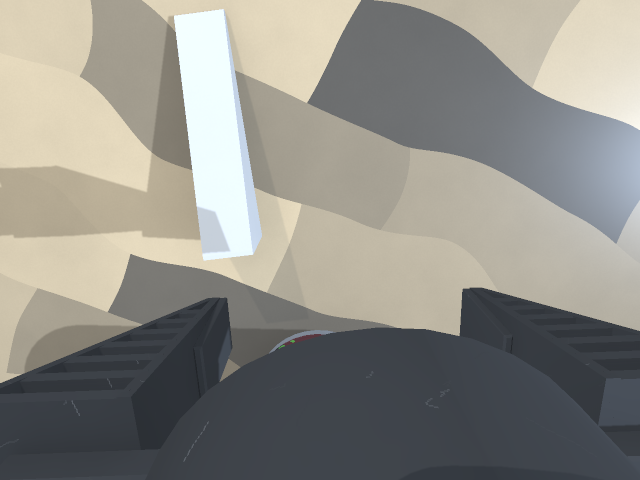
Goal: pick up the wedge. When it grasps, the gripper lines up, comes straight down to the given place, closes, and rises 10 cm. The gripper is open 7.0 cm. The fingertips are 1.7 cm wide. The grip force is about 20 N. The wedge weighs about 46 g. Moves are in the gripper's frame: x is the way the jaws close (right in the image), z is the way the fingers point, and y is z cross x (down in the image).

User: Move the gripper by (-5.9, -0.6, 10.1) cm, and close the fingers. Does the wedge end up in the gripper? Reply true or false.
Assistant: true

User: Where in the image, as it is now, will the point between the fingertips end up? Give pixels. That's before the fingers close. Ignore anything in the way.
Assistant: (221, 226)

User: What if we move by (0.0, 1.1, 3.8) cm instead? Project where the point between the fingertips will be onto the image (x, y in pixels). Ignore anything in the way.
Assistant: (339, 300)

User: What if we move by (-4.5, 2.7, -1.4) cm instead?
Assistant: (194, 430)

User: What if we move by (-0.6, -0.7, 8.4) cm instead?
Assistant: (320, 229)

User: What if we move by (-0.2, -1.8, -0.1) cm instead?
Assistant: (338, 264)

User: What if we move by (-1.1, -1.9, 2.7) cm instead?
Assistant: (306, 236)

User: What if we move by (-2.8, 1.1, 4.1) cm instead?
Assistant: (271, 299)

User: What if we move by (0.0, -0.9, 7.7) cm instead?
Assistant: (334, 228)

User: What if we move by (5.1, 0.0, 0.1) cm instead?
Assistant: (510, 309)
